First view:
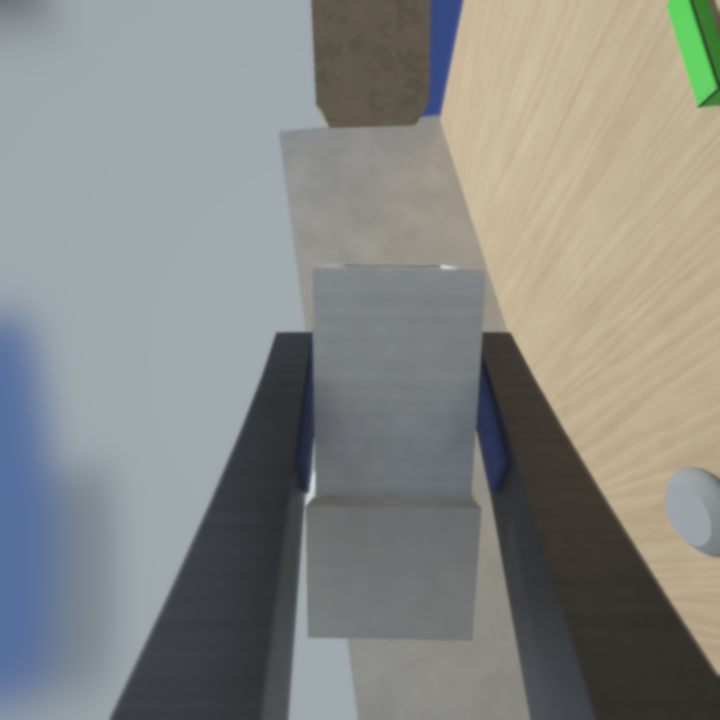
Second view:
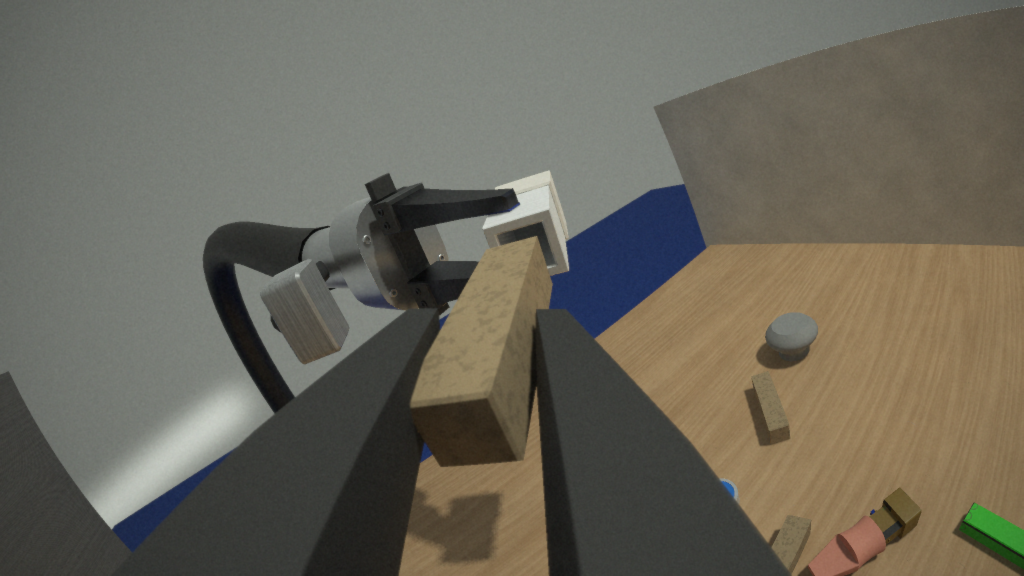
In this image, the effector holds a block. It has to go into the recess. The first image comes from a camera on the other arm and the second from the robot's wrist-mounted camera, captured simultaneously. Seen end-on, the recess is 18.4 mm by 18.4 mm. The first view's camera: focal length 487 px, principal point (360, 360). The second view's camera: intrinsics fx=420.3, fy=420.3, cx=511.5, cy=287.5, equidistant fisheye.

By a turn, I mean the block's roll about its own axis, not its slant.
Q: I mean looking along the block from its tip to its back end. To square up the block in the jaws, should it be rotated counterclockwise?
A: yes
